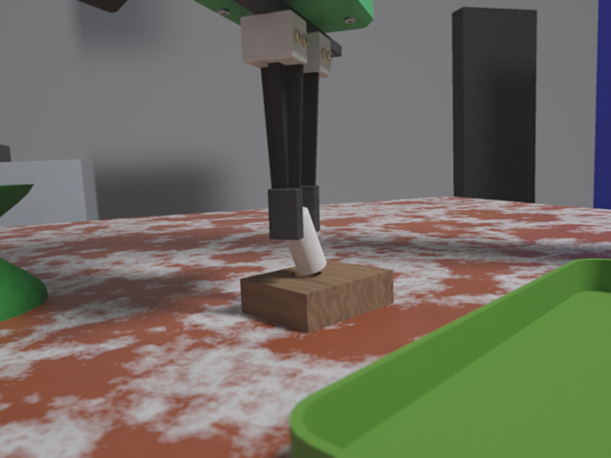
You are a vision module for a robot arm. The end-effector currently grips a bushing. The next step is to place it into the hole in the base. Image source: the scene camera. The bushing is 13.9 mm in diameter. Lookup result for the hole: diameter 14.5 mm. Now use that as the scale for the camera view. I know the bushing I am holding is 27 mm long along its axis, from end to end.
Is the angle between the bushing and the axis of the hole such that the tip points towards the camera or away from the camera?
away

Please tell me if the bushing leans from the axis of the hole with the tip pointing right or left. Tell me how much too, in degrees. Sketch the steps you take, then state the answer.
Tip at [311, 266]
10 mm back along its center line: [305, 248]
If it were straight, that would be at [311, 245]
The difference has a component of 6.1 px left
At about 2.21 px/mm, that's 6.1 / 2.21 = 2.8 mm
Its upper end leans asin(2.8 / 10) = 16° that way, so its tip points right
=> right, 16 degrees
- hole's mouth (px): [306, 273]
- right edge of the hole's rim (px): [321, 272]
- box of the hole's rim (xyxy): [290, 270, 321, 276]
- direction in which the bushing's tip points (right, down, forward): [0.32, 0.88, 0.36]
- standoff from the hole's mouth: 3.8 mm
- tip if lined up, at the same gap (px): [306, 265]
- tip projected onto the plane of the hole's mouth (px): [312, 274]
